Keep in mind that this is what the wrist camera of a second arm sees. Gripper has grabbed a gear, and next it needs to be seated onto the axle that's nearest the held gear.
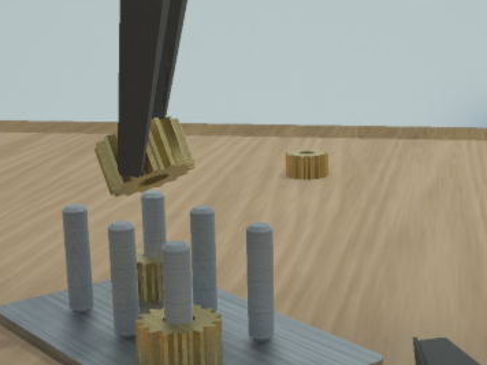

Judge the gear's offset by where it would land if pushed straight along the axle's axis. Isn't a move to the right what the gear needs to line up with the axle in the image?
Yes
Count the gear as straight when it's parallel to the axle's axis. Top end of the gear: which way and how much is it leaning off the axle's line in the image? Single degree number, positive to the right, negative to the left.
-17°
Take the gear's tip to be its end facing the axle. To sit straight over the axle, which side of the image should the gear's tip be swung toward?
Left
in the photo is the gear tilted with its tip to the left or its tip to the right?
right
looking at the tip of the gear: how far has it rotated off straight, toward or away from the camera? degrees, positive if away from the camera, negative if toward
-23°
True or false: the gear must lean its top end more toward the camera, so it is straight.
True
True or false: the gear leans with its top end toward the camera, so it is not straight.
False
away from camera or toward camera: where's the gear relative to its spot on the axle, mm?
away from camera, 2 mm
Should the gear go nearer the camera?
Yes
